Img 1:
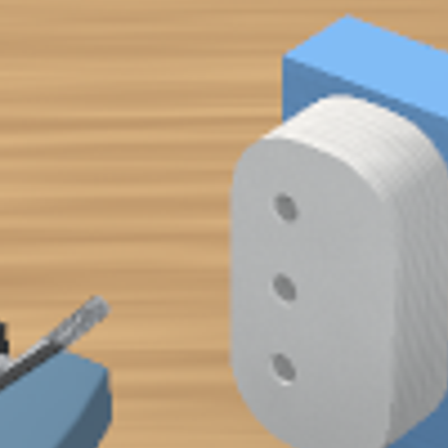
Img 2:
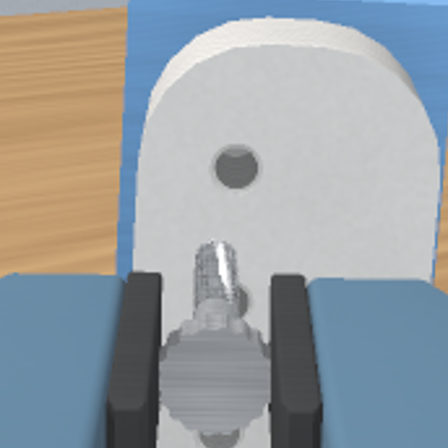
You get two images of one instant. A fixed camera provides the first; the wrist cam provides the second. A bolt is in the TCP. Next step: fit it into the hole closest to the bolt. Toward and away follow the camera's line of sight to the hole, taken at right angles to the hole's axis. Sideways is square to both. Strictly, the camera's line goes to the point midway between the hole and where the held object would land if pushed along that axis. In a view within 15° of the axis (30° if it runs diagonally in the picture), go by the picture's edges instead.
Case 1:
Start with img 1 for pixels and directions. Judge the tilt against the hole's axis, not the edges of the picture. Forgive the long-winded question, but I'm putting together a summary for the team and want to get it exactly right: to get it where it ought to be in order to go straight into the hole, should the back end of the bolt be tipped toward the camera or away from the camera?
Toward
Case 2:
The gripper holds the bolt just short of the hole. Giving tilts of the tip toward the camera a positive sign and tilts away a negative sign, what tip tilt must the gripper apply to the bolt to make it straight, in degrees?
-3°
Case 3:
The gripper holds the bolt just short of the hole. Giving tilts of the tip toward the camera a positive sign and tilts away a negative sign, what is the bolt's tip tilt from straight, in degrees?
+3°
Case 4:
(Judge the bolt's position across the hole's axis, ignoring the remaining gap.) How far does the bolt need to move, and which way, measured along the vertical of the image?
3.0 mm toward the bottom
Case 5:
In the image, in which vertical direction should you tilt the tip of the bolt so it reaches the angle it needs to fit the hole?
Down
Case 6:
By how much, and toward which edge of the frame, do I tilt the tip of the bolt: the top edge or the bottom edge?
4° toward the bottom edge
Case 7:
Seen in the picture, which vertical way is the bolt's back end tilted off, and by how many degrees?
Down, 4°
